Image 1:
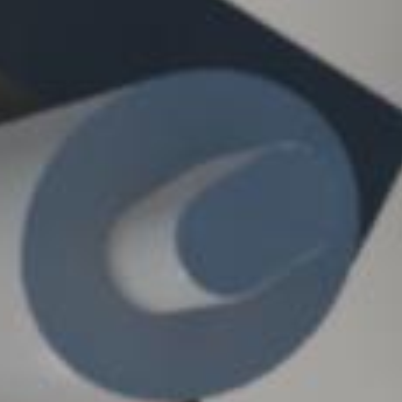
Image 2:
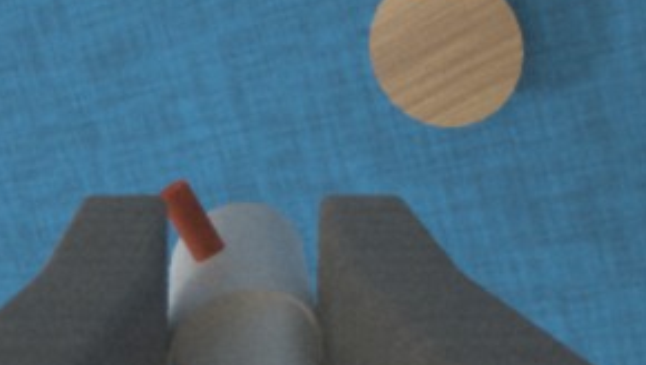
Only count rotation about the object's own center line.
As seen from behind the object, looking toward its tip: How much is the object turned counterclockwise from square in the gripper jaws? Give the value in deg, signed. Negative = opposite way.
29.6
